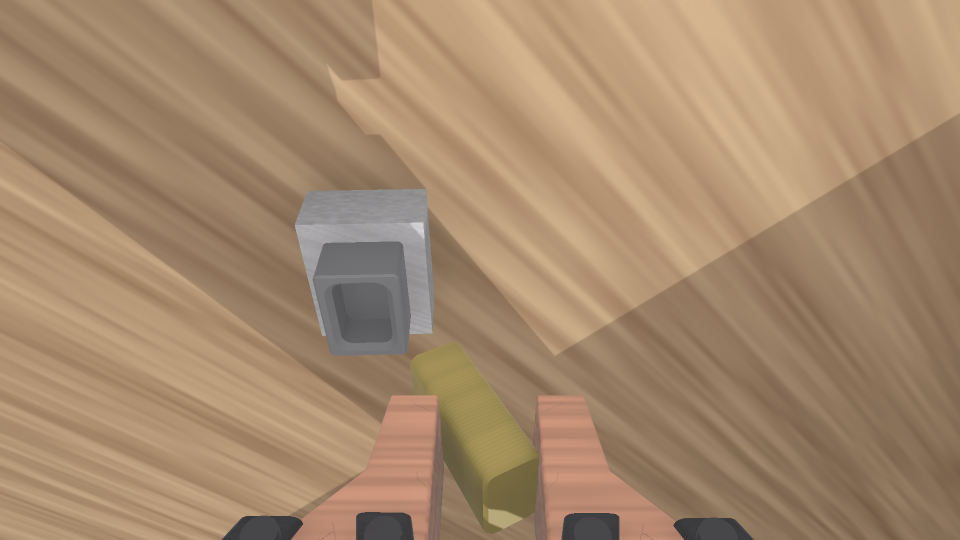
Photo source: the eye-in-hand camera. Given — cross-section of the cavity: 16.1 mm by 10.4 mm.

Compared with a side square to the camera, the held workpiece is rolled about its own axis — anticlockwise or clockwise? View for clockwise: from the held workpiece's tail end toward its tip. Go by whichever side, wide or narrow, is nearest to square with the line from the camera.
clockwise
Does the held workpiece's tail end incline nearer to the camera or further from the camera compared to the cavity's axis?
nearer
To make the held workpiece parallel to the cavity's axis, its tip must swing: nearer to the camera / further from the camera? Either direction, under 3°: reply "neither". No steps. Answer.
nearer
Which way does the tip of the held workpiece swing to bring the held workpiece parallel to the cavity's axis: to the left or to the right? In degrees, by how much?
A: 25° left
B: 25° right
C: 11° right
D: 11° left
B
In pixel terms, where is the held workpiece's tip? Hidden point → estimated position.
(436, 377)
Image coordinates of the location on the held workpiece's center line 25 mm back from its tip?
(503, 481)
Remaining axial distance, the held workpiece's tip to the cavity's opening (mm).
12.4 mm
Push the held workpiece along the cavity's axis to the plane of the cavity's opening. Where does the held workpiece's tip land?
(438, 329)
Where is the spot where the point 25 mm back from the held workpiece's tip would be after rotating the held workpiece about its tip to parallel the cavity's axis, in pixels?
(431, 504)
